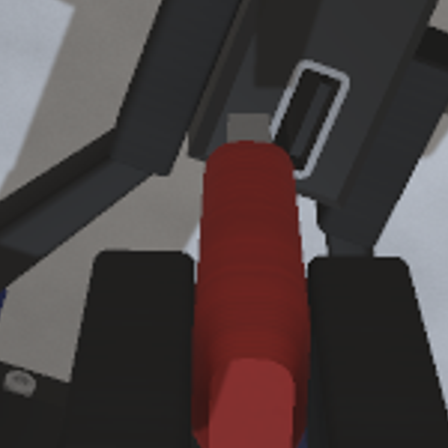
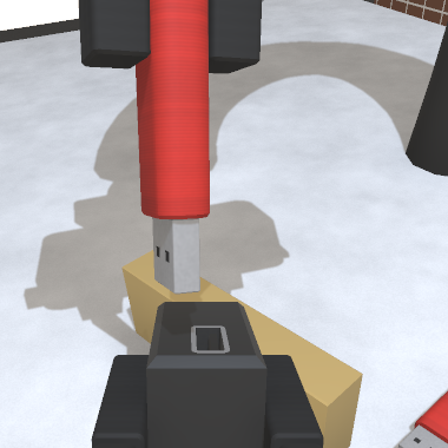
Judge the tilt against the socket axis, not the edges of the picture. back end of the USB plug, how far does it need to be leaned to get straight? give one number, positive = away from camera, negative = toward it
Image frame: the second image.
-2°
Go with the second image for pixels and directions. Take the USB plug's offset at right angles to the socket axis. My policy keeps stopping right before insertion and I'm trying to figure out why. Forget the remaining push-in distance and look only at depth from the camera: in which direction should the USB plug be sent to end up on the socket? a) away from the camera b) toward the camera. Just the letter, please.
a
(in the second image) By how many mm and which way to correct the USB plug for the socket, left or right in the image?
6 mm right
